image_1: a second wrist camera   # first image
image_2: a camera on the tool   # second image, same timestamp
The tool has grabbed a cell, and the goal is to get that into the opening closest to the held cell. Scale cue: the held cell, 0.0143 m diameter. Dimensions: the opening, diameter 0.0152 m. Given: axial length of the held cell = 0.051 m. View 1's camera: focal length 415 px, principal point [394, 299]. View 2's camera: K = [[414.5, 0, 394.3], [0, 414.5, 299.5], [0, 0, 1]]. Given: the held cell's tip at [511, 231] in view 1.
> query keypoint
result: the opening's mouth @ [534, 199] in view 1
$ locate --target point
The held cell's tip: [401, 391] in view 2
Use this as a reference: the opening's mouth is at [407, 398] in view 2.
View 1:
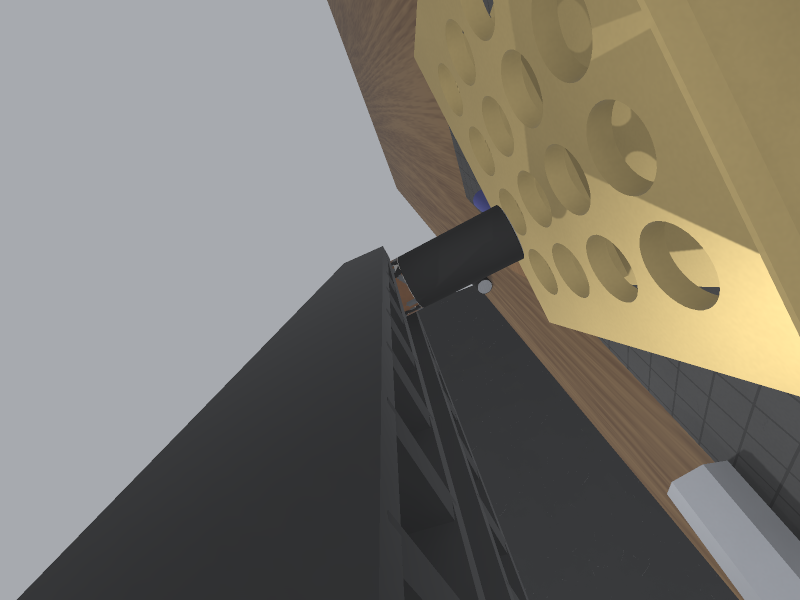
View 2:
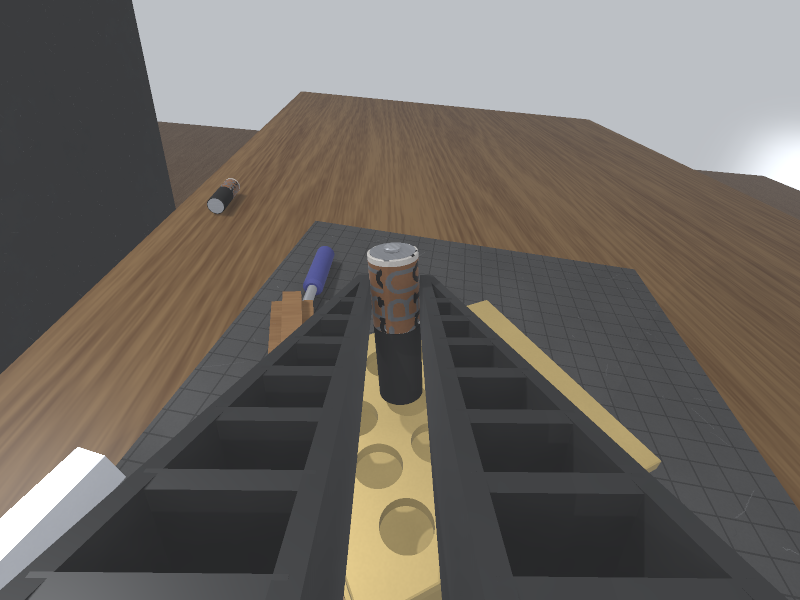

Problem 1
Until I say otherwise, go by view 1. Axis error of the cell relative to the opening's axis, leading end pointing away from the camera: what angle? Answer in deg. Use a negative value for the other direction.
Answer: -9
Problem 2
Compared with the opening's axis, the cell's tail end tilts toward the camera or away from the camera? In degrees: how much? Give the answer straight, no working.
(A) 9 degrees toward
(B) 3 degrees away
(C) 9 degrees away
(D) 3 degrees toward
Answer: C
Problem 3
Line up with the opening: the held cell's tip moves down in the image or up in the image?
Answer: Up
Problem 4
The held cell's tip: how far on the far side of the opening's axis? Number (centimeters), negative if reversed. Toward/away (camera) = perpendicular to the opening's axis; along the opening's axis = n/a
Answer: -0.33
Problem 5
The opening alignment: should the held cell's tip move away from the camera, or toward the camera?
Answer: Away
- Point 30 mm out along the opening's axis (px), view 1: [425, 256]
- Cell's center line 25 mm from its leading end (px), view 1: [418, 278]
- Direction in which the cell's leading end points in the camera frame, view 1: [0.87, -0.44, -0.20]
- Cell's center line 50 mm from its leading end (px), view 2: [392, 250]
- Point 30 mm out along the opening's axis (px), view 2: [409, 335]
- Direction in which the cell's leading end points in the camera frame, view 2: [0.06, 0.89, 0.46]
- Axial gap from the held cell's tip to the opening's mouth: 0.93 cm
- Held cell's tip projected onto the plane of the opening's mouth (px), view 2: [400, 409]
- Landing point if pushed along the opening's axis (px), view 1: [546, 212]
